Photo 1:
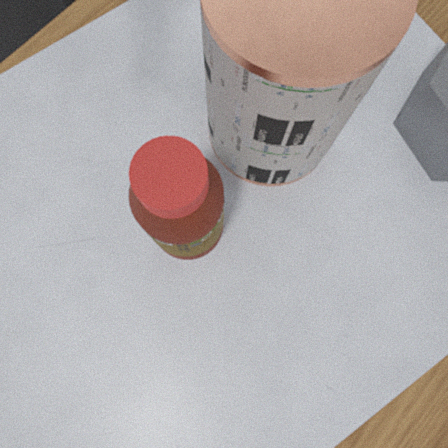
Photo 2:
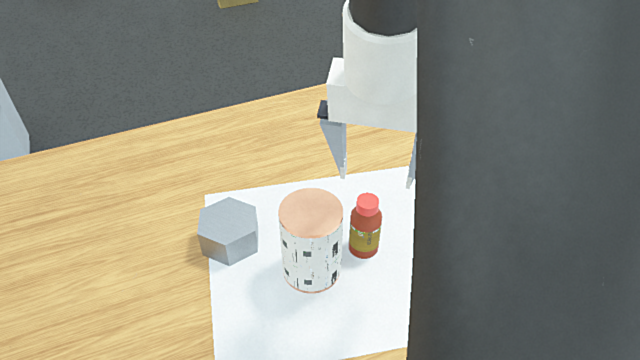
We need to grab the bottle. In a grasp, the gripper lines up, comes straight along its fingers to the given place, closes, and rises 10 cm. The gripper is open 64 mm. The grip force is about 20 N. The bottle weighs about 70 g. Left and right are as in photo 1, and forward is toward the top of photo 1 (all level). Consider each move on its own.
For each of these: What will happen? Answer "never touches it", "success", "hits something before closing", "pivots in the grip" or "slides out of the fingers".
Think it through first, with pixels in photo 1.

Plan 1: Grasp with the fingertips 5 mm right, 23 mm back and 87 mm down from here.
Open fingertips: (66, 177) and (225, 147)
Their height above the table: 73 mm
Way in: a finger hits the can at (232, 49).
Answer: hits something before closing

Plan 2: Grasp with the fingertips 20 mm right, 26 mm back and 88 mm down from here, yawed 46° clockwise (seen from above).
Open fingertips: (122, 129) and (252, 214)
Their height above the table: 72 mm
Way in: clear.
The fingers overlap it by 18 mm from their tips.
Width at the pads: 26 mm
Once gripped, the pads press on it about 10° from head-on.
Weight: about 70 g
Center of mass: (181, 207)
The pads can hold that.
Answer: success

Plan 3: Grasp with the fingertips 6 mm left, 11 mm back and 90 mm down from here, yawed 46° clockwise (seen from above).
Open fingertips: (64, 96) and (187, 178)
Their height above the table: 70 mm
Way in: a finger hits the bottle at (196, 146).
Answer: hits something before closing

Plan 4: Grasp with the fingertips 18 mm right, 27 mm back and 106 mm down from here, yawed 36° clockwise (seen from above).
Open fingertips: (122, 157) and (250, 216)
Their height above the table: 53 mm
Way in: clear.
The fingers overlap it by 36 mm from their tips.
Width at the pads: 39 mm
Once gripped, the pads press on it about 5° from head-on.
Weight: about 70 g
Center of mass: (181, 207)
The pads can hold that.
Answer: success

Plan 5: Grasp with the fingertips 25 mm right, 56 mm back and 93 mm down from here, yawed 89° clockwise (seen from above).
Open fingertips: (183, 172) and (214, 328)
Their height above the table: 67 mm
Way in: a finger hits the bottle at (195, 146).
Answer: hits something before closing
